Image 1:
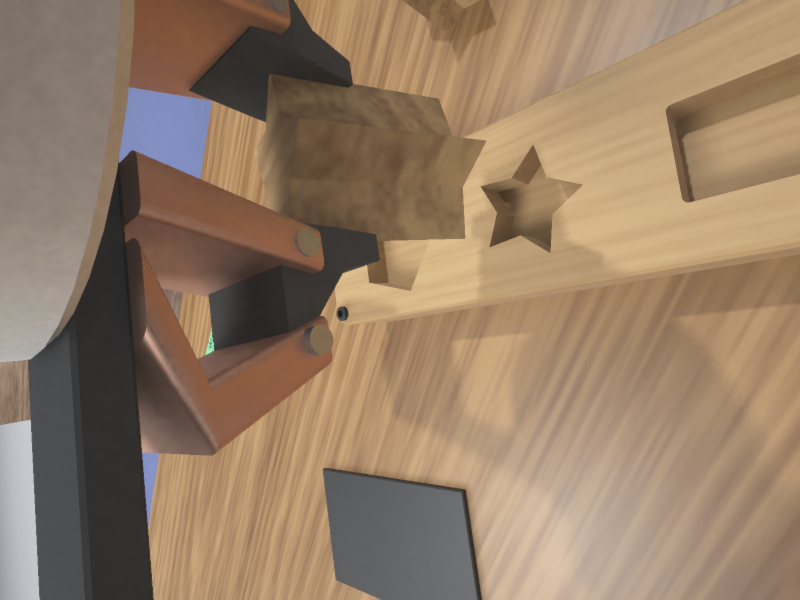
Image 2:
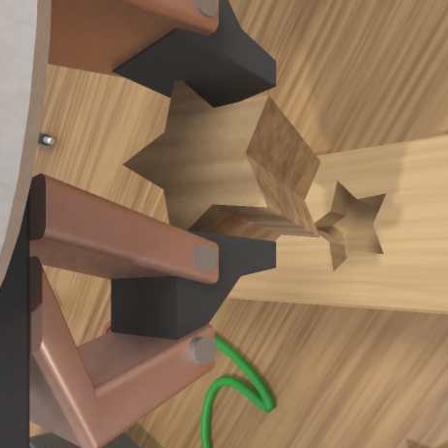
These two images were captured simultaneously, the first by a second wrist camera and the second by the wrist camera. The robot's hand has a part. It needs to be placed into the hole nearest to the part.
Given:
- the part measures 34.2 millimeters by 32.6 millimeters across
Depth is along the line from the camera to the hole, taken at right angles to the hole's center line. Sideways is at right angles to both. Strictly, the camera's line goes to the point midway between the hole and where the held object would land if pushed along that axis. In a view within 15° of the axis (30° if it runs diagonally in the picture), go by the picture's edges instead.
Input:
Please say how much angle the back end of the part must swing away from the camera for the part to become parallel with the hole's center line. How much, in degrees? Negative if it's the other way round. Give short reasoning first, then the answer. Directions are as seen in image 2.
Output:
If it were straight, the part would be seen about 41° from end-on
It's seen about 25° from end-on
Its back end leans 41 - 25 = 16° toward the camera, so its leading end points away from the camera
Final answer: 16
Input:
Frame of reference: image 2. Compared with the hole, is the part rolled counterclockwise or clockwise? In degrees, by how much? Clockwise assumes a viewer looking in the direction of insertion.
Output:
Counterclockwise, 3°
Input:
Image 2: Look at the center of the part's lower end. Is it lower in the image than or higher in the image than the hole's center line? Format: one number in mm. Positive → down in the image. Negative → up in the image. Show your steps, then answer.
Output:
Leading end at (271, 202), hole at (348, 225)
Gap along the axis ≈ 45.6 mm
Pushed straight in, it lands at (348, 225)
Its miss has a component of 0.6 px up in the image
Scale that way ≈ 2.69 px/mm
Offset = 0.6 / 2.69 = 0.2 mm
Final answer: -0.2
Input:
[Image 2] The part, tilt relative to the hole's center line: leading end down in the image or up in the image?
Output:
Down
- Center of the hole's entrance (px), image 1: (524, 203)
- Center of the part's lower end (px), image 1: (438, 177)
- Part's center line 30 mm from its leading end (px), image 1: (320, 170)
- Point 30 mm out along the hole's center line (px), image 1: (473, 187)
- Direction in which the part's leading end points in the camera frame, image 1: [0.86, -0.09, 0.50]
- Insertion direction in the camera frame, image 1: [0.67, -0.02, 0.74]
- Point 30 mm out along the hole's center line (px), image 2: (302, 212)
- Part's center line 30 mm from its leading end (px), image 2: (221, 171)
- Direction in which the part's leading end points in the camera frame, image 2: [0.27, 0.02, 0.96]
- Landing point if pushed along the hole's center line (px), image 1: (524, 204)
